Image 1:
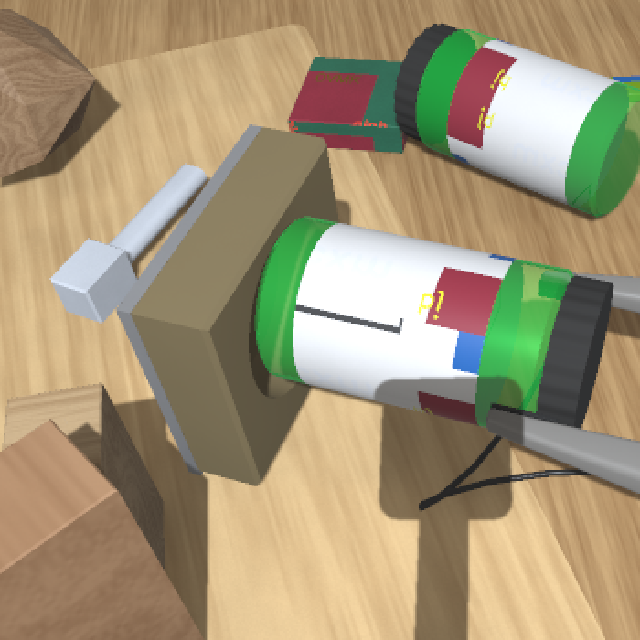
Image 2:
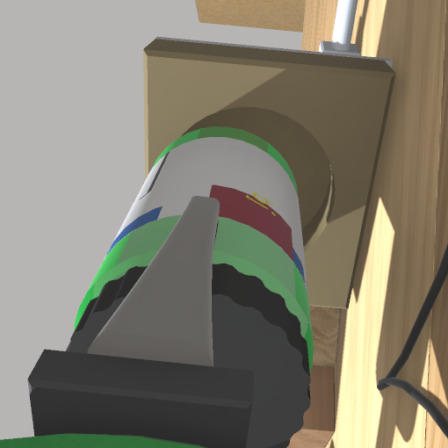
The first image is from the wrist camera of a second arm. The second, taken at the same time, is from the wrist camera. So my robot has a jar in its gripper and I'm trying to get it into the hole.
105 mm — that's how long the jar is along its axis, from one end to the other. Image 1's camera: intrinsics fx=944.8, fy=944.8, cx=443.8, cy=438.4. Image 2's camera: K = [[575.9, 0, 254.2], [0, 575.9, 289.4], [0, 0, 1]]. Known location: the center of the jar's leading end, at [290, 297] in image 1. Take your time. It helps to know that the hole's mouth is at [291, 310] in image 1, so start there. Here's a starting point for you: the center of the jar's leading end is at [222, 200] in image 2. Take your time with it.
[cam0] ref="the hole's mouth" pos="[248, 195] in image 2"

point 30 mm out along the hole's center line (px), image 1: [371, 328]
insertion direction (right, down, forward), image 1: [-0.95, -0.24, 0.21]
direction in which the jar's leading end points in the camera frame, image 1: [-0.95, -0.24, 0.21]
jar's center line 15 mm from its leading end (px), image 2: [219, 217]
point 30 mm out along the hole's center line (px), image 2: [244, 230]
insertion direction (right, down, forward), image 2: [0.03, -0.52, 0.85]
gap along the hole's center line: 0.0021 m
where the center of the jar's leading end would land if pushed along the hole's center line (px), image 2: [223, 198]
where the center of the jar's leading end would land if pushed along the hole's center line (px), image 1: [284, 295]

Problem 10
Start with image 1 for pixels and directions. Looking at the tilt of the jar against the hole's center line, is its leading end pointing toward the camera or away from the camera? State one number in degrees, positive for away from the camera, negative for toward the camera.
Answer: 0.0

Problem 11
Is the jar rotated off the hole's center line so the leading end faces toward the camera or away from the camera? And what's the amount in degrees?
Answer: 0.0°

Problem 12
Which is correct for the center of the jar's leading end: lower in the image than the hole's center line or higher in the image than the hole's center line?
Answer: higher

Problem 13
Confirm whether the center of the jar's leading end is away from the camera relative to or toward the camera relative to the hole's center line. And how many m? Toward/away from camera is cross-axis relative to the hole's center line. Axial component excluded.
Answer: toward, 0.0083 m

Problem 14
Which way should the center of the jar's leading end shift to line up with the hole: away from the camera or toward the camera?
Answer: away
